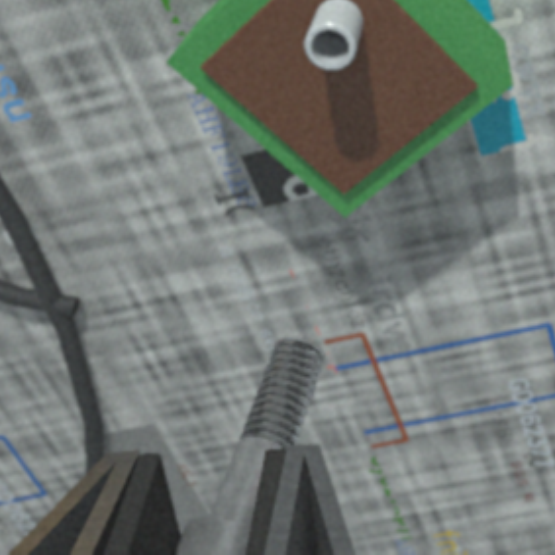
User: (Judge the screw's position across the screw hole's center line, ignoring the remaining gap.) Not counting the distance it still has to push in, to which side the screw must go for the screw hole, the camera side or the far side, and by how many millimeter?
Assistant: To the camera side, 3 mm.

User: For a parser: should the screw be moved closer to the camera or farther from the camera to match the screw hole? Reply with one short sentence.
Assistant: It should be moved closer to the camera.

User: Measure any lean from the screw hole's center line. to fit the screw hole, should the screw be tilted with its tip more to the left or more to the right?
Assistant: left

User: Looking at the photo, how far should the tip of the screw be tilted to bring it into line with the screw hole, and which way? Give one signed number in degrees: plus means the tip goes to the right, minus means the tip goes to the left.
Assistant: -5.7°

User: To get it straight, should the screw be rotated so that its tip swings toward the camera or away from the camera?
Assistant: Away from the camera

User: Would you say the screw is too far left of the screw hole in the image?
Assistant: No

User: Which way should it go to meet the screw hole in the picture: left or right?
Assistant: Left
